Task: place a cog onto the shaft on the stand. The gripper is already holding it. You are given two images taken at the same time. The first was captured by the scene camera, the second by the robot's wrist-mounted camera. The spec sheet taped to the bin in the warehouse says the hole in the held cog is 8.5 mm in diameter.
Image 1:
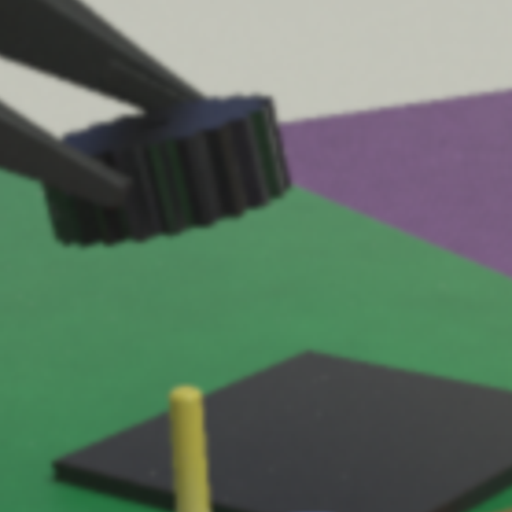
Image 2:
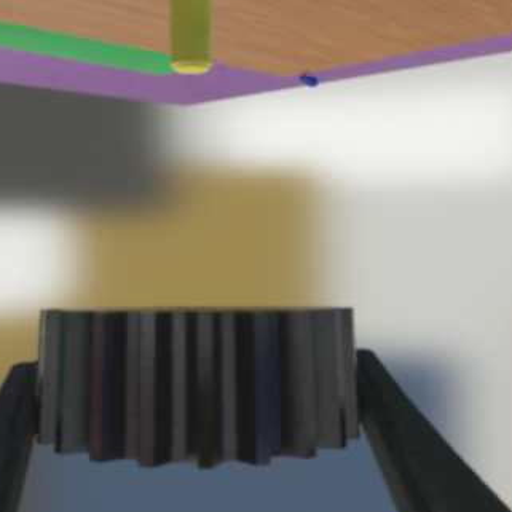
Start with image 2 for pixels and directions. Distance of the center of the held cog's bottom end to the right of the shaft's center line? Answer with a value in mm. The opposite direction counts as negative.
+0.2
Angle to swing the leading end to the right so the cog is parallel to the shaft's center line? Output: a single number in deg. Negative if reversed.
-1.0
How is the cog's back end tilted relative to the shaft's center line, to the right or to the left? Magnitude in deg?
1.0° left
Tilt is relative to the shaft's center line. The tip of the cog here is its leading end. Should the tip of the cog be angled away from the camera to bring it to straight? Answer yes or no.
no
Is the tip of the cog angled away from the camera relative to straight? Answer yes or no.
yes
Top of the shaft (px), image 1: (184, 391)
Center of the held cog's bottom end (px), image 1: (173, 211)
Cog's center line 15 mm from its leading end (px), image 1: (158, 147)
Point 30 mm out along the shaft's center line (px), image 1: (175, 267)
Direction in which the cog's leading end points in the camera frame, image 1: [0.21, 0.92, 0.32]
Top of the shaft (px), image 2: (191, 70)
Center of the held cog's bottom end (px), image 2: (197, 308)
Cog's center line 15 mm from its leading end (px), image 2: (198, 394)
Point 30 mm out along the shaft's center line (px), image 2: (194, 235)
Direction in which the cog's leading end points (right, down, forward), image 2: [-0.01, -0.98, 0.19]
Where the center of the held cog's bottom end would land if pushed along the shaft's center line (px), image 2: (192, 71)
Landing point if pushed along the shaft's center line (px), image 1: (187, 391)
